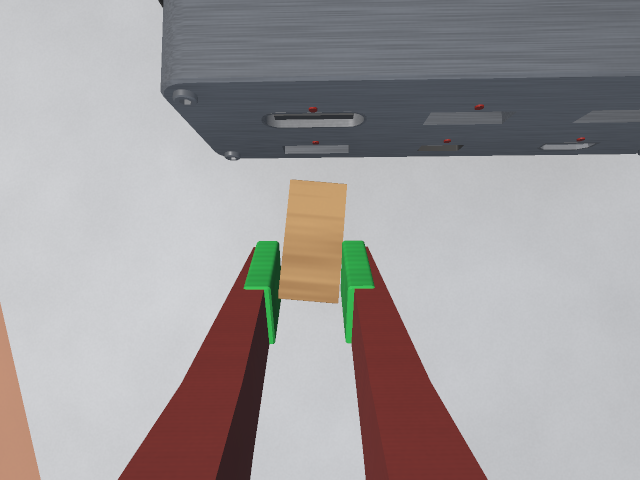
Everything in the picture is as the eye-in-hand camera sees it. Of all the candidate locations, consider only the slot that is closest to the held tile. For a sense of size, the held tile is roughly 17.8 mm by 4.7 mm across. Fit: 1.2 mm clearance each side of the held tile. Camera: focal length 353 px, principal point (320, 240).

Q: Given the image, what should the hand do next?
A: Swing the held tile's rear end 5° right and 5° away from the camera, pivoting on its leading end. Move the held tile 4.9 mm towards the camera. Then slide it straight in.
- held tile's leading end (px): (318, 183)
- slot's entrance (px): (316, 149)
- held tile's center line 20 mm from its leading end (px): (313, 245)
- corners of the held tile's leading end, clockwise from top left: (290, 179), (347, 183), (346, 188), (291, 184)
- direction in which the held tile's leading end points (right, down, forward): [0.08, -0.98, 0.18]
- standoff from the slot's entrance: 9.5 mm
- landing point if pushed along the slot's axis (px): (318, 154)
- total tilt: 8°
